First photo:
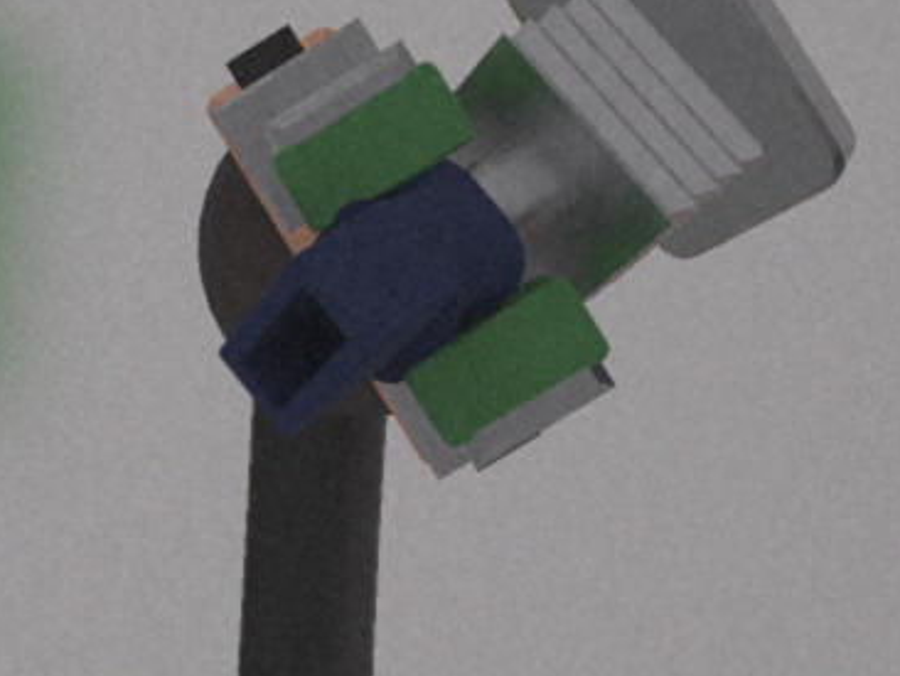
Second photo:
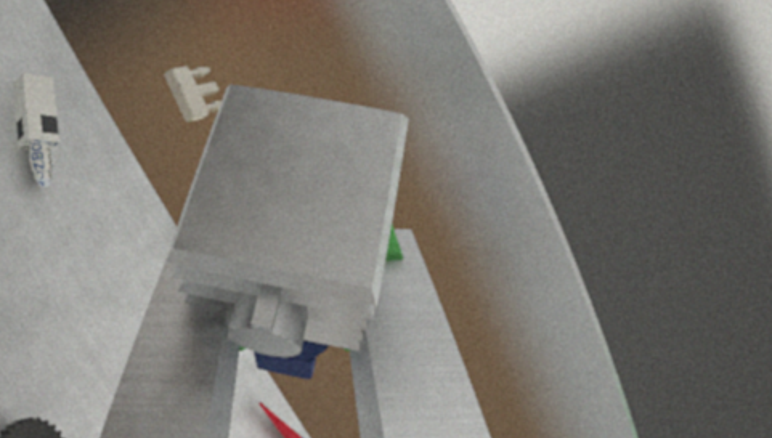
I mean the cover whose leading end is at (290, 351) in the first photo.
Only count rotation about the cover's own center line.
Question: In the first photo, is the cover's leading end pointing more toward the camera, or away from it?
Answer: Toward
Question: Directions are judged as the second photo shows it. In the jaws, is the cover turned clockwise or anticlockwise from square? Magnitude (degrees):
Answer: Clockwise, 13 degrees
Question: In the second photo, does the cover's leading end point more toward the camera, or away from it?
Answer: Away
